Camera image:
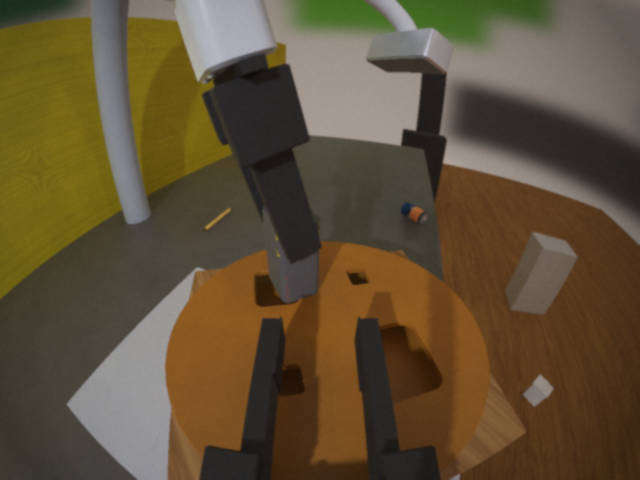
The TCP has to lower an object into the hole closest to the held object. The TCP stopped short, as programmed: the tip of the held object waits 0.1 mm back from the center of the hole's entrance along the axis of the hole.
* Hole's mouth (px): [275, 286]
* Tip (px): [292, 283]
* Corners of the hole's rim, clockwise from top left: [255, 271], [292, 268], [299, 302], [256, 306]
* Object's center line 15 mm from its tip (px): [291, 267]
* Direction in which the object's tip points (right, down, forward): [-0.03, 0.85, 0.53]
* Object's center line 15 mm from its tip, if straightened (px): [291, 267]
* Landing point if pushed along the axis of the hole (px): [292, 283]
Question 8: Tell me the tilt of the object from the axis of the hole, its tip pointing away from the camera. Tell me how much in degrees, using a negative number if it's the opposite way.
0
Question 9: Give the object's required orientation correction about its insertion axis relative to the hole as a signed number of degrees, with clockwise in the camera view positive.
15°
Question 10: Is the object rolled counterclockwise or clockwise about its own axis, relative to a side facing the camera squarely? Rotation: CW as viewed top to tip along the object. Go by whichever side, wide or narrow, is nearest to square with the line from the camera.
Counterclockwise
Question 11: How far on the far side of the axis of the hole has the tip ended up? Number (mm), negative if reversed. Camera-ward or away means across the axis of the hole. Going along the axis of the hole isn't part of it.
2
